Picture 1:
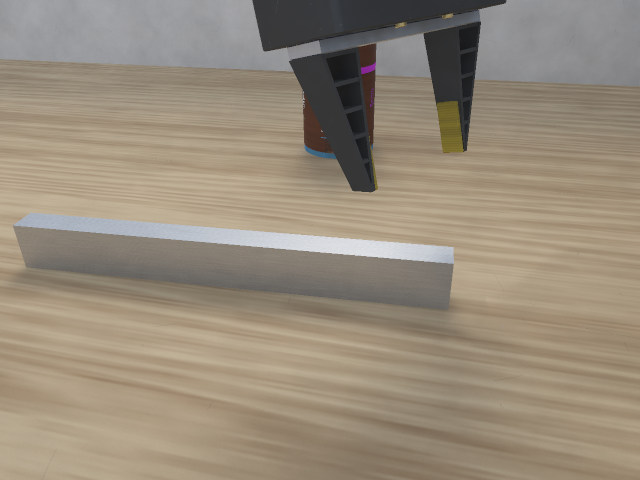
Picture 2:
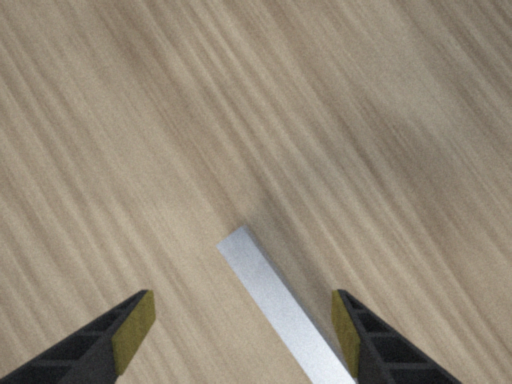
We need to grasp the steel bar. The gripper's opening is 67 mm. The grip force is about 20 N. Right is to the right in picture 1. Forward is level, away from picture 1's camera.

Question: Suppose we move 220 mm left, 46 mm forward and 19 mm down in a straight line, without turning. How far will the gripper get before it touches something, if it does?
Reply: All the way
